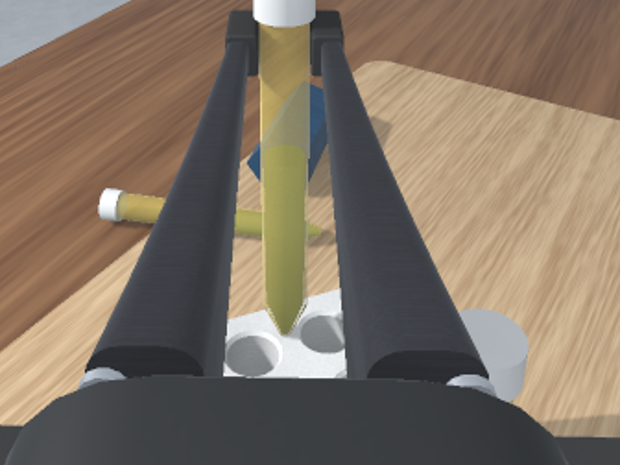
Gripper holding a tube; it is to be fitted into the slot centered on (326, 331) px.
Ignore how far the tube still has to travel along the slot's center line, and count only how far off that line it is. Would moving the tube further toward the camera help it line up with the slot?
No
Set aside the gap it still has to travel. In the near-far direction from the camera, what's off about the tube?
It's too near the camera.
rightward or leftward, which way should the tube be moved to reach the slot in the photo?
rightward
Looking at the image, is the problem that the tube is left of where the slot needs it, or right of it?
It's left of it.
